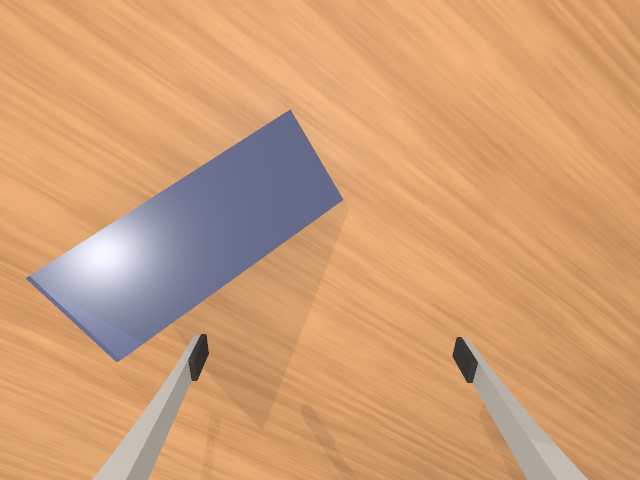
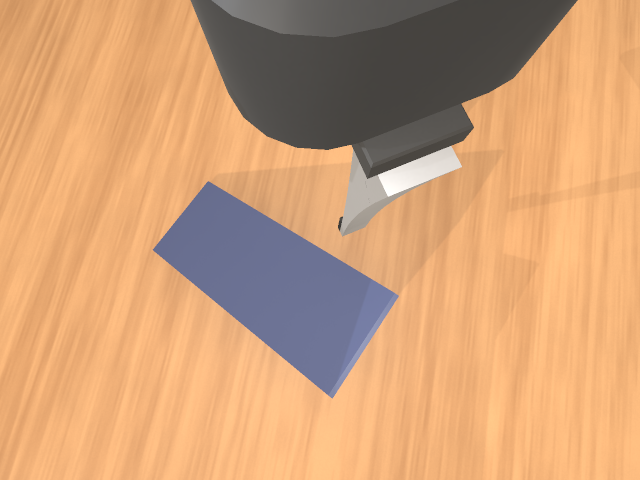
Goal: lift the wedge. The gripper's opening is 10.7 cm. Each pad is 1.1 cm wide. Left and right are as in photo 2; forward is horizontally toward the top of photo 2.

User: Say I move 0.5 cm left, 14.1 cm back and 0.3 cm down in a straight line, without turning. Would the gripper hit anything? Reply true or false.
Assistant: true
